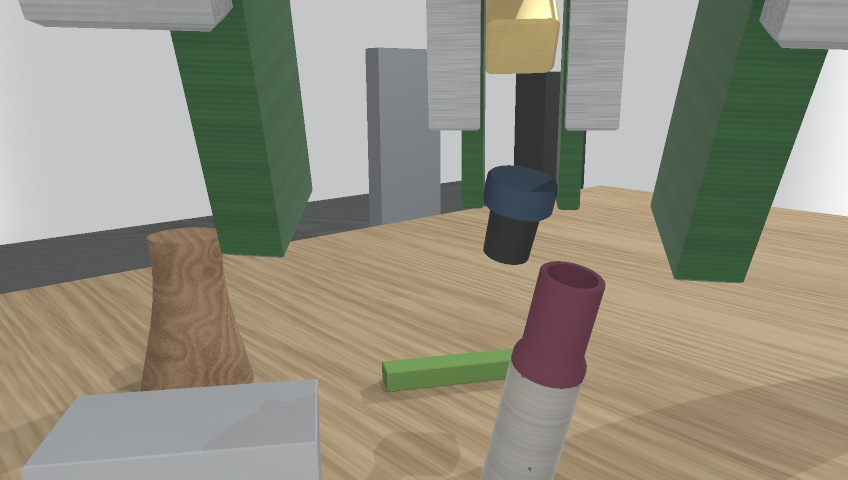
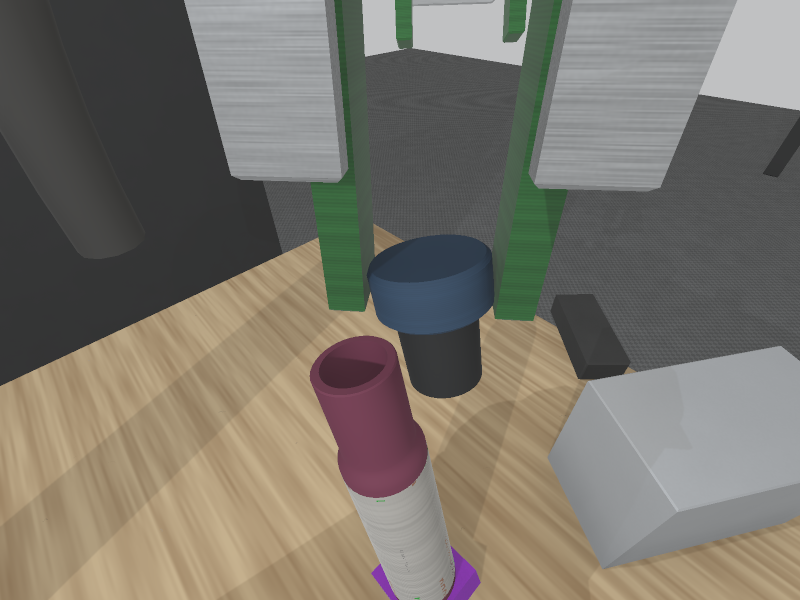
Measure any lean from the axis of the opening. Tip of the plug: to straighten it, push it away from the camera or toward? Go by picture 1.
Toward
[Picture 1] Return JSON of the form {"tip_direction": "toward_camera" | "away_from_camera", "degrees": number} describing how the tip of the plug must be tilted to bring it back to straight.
{"tip_direction": "toward_camera", "degrees": 3.3}
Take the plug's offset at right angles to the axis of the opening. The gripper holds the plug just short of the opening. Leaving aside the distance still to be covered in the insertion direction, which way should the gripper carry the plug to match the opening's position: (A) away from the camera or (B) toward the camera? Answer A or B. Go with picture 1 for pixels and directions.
B
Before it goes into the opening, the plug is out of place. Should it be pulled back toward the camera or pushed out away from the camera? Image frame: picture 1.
Pulled back
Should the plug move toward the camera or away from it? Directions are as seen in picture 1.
toward
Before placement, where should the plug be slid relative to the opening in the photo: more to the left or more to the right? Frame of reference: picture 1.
It should be slid more to the right.
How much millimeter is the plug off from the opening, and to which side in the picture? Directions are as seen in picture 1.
26.7 mm to the left
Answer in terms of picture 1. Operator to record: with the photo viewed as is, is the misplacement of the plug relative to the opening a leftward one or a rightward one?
Leftward
